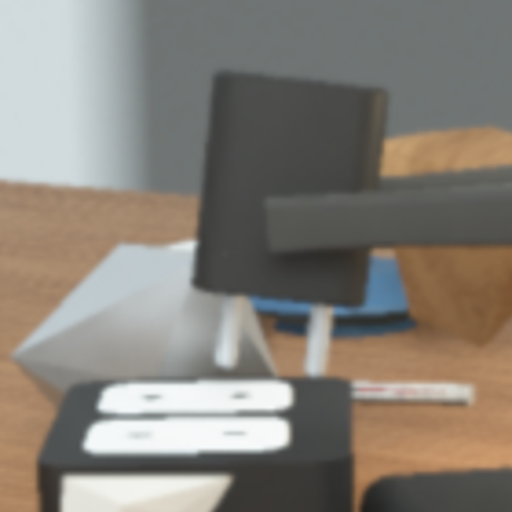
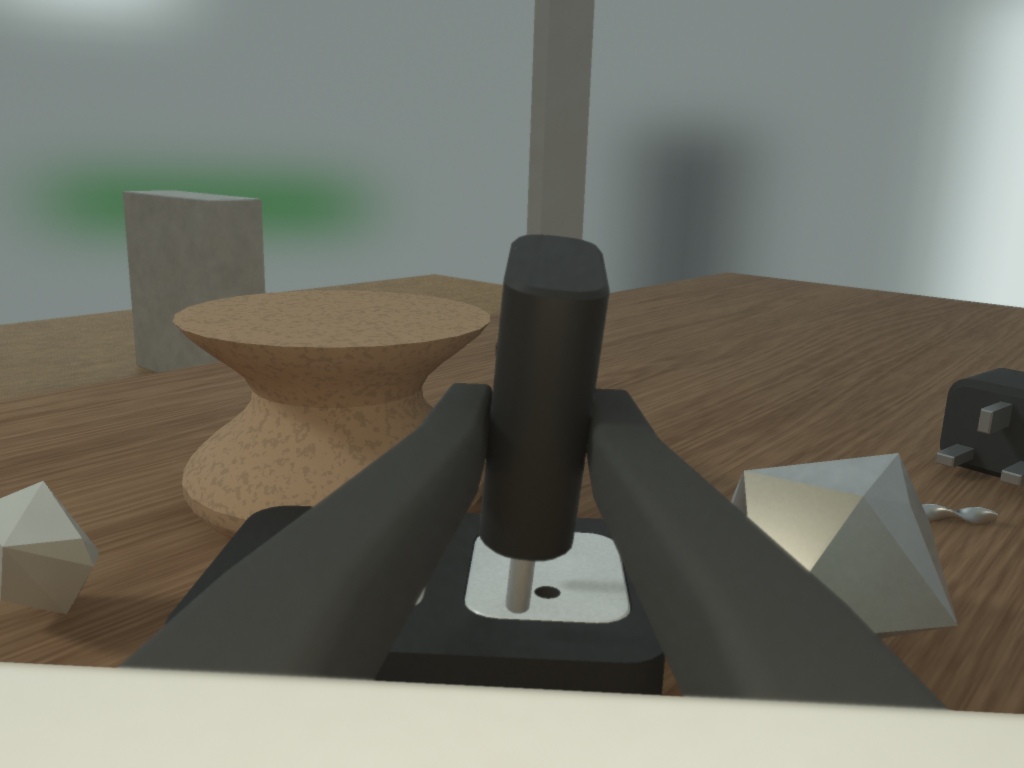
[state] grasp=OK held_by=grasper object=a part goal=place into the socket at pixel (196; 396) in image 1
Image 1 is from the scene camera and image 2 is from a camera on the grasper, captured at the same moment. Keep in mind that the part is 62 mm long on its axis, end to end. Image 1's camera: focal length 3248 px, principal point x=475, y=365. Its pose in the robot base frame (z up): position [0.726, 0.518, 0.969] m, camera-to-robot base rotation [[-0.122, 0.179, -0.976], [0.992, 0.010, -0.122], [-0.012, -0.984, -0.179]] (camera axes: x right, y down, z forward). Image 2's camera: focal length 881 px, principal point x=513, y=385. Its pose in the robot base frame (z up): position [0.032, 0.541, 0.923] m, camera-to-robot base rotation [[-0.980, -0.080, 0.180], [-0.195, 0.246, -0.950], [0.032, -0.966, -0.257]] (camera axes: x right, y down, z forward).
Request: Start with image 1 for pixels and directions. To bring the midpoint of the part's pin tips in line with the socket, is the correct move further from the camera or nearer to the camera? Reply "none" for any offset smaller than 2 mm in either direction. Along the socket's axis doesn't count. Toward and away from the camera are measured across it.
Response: further
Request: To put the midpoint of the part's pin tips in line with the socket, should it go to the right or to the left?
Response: left
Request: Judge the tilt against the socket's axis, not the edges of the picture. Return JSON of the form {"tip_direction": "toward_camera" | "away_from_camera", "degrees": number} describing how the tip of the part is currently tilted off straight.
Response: {"tip_direction": "toward_camera", "degrees": 4}
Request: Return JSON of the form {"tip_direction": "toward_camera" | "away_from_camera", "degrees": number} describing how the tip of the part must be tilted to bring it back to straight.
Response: {"tip_direction": "away_from_camera", "degrees": 4}
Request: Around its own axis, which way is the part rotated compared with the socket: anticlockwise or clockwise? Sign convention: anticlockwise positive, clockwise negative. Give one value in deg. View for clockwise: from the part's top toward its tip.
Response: 0
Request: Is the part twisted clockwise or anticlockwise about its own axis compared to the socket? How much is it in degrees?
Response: 0°
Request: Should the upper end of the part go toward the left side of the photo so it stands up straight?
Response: Yes
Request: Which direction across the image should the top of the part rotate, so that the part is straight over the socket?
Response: Left
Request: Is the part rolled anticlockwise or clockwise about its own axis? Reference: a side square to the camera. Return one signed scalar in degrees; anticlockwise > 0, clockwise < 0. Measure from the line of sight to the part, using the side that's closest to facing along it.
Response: -1
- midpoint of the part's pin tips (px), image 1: x=270, y=370
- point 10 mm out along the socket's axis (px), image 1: x=194, y=350
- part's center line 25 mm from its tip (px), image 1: x=282, y=253
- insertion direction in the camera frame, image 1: [0.01, 0.98, 0.18]
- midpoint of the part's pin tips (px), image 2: x=519, y=577
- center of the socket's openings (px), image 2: x=547, y=570
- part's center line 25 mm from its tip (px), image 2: x=533, y=460
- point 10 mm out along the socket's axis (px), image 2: x=549, y=526
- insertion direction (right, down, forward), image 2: [-0.03, 0.97, 0.26]
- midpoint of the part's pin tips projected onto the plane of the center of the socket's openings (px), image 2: x=518, y=607
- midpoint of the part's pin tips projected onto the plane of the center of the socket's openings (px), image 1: x=270, y=400
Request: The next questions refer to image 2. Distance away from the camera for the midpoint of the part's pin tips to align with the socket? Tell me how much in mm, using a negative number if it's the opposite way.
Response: 16
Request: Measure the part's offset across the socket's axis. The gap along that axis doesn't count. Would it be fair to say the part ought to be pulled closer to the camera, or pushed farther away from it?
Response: pushed
